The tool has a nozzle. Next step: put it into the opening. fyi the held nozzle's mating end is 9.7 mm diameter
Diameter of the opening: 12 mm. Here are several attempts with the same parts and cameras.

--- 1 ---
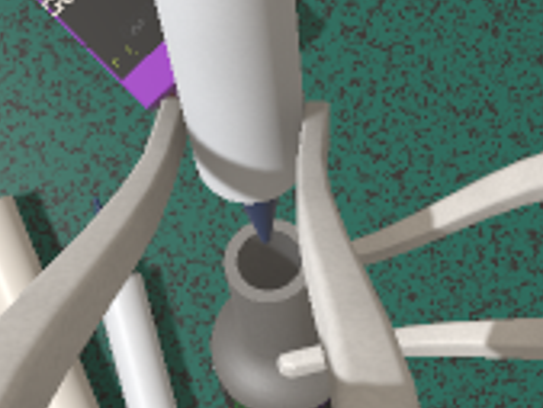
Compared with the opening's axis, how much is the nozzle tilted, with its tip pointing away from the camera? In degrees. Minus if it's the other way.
0.0
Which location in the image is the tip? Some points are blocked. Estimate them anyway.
(265, 238)
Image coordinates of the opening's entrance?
(269, 259)
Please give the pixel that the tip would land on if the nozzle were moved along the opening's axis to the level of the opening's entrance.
(269, 259)

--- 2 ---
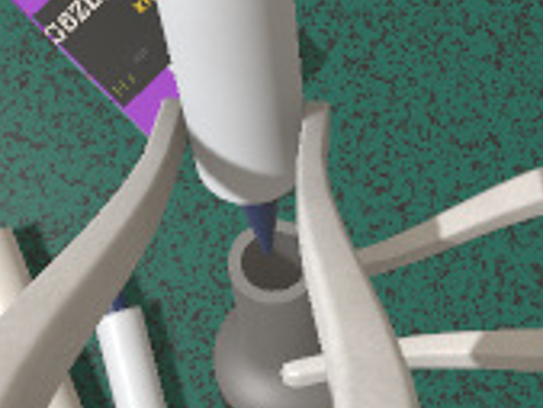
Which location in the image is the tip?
(267, 248)
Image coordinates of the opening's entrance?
(274, 261)
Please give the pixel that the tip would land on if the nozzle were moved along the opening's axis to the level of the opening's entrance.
(269, 262)

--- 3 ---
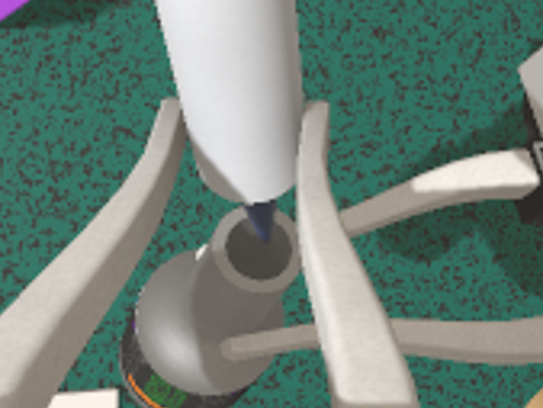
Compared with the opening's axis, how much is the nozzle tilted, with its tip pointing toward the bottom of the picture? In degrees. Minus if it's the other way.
+3.4
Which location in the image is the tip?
(265, 238)
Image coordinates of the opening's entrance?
(259, 248)
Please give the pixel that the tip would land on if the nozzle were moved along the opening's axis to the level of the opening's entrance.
(263, 241)

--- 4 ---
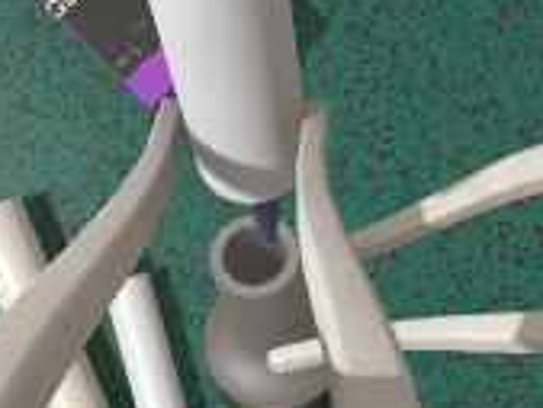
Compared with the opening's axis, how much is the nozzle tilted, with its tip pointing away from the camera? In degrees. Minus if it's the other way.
0.0
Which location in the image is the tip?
(271, 238)
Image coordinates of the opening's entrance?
(254, 255)
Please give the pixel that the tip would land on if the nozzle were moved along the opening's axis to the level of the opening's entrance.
(276, 261)

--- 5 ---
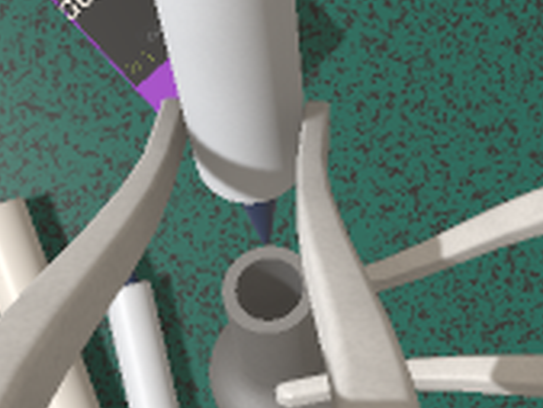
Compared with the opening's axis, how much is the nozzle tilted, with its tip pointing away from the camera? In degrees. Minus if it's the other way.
0.0
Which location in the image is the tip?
(265, 238)
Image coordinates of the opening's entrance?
(269, 288)
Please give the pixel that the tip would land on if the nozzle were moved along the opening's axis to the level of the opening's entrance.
(268, 252)

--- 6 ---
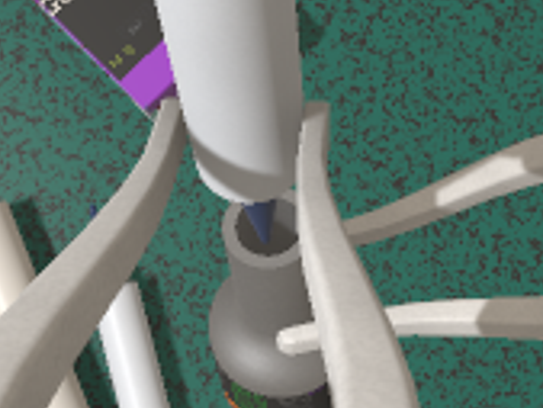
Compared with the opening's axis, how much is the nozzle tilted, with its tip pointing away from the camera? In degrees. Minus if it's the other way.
+2.1
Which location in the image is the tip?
(265, 238)
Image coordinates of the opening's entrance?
(269, 225)
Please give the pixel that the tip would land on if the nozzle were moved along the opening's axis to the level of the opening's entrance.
(266, 240)

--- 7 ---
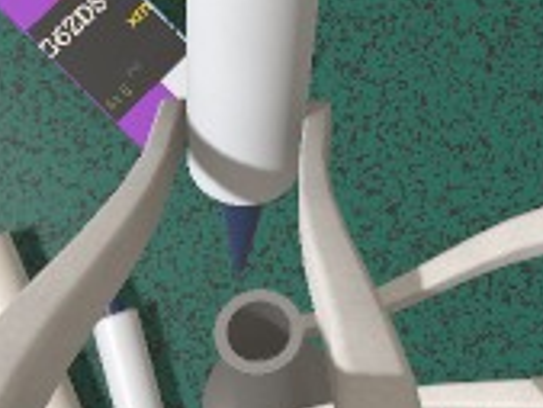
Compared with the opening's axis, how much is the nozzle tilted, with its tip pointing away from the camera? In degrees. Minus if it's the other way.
-6.8
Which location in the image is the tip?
(239, 267)
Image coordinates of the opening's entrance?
(258, 331)
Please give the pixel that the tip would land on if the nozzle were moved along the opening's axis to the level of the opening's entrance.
(249, 310)

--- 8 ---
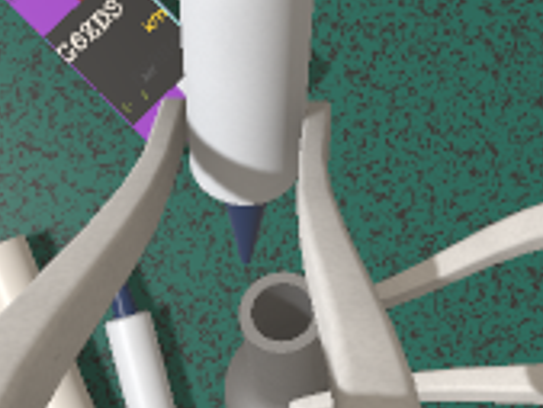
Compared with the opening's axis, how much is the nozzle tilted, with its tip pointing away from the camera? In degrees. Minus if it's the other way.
-4.0
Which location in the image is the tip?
(246, 259)
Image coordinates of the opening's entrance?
(282, 311)
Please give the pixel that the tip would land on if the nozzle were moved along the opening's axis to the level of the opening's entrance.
(256, 314)
